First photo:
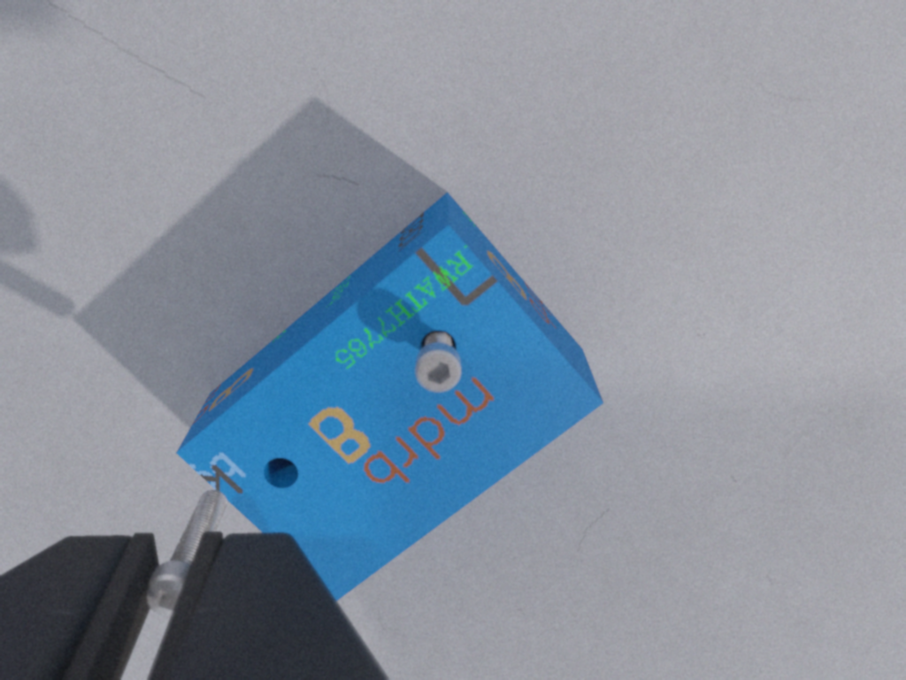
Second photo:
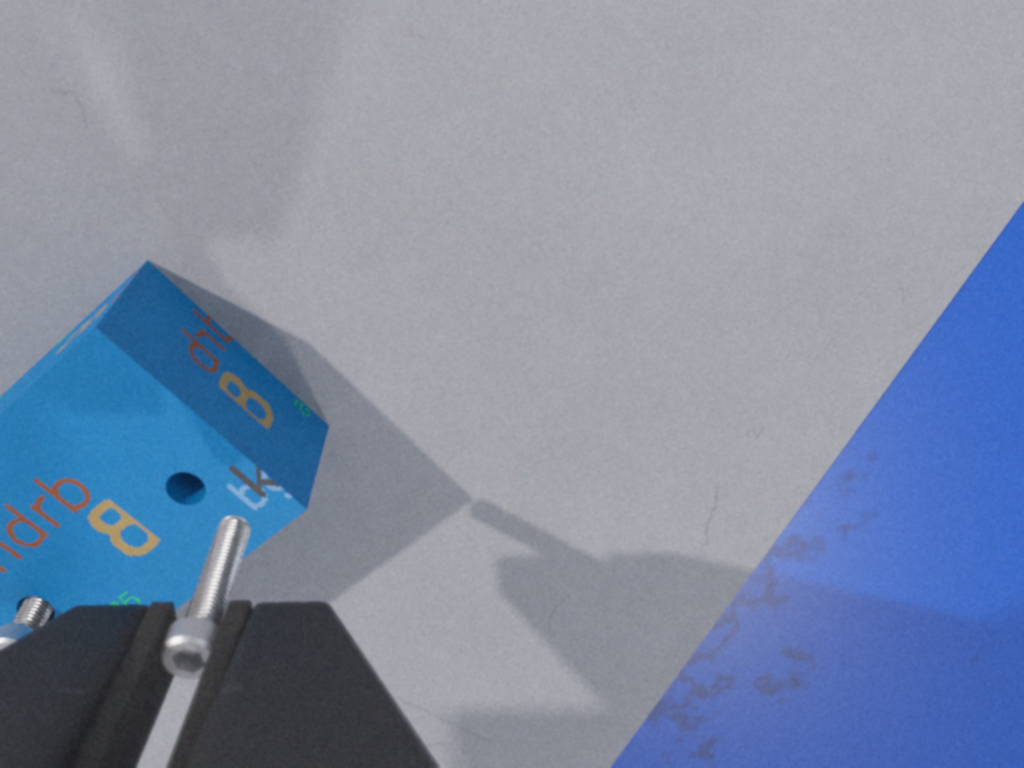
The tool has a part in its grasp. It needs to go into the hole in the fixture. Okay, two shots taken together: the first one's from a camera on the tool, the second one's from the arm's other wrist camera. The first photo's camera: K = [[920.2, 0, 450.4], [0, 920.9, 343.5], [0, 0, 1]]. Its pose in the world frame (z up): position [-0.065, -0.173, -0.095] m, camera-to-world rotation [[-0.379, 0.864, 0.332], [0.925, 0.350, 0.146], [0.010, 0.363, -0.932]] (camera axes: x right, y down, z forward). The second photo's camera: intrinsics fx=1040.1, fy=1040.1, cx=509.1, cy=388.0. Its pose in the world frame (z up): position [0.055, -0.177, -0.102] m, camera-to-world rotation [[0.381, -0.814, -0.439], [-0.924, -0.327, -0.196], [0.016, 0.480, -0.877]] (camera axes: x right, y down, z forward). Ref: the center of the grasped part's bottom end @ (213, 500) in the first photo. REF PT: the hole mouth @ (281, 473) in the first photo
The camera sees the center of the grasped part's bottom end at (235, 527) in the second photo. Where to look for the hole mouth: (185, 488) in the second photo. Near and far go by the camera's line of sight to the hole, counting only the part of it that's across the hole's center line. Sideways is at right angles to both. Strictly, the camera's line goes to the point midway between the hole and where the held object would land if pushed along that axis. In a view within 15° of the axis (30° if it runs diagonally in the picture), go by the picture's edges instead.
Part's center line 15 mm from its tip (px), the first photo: (176, 583)
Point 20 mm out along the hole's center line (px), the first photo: (246, 577)
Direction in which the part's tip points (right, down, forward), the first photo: [-0.01, -0.35, 0.94]
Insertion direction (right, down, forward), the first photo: [-0.01, -0.36, 0.93]
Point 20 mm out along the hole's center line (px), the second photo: (123, 626)
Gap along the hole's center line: 6.3 mm
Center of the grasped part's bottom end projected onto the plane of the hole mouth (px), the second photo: (248, 489)
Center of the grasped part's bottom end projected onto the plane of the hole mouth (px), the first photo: (226, 472)
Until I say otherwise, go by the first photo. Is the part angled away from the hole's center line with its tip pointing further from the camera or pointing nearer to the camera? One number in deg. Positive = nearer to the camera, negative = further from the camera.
-1
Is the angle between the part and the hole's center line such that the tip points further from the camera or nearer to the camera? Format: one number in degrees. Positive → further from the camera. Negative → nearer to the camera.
1
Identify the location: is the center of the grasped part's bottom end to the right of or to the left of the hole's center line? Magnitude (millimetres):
Left, 5.8 mm
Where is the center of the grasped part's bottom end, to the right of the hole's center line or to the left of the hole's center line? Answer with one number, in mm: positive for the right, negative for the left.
-5.8
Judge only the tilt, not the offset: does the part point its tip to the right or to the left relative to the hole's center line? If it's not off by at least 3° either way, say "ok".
ok
